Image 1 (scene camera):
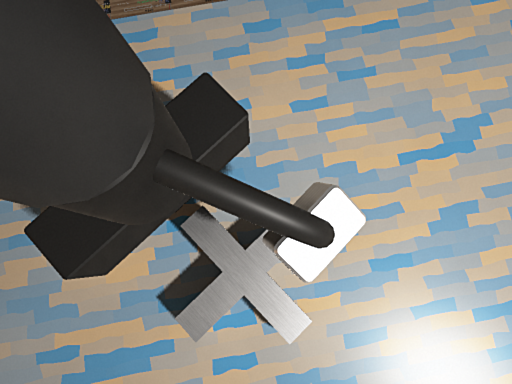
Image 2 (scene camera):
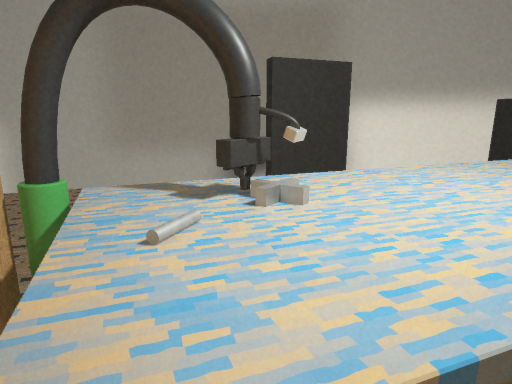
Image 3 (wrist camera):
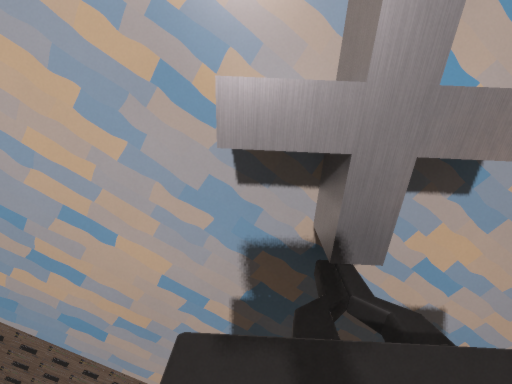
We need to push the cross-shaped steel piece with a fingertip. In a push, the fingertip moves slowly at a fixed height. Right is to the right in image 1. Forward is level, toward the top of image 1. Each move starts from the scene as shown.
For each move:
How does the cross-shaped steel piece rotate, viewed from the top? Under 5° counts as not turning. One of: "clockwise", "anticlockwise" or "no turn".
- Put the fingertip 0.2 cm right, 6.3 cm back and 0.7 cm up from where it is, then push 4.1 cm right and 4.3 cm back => anticlockwise
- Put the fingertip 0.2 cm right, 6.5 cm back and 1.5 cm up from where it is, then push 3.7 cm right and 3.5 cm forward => clockwise
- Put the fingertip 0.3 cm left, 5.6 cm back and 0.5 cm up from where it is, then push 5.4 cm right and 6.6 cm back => anticlockwise
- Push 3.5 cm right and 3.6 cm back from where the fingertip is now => no turn
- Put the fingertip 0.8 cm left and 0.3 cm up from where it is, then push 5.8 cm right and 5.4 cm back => no turn
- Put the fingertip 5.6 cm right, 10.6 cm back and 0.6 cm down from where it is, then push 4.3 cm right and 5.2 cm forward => anticlockwise
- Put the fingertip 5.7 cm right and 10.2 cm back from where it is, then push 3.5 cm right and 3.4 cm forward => anticlockwise
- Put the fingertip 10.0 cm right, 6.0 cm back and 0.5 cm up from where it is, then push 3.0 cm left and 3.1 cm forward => anticlockwise
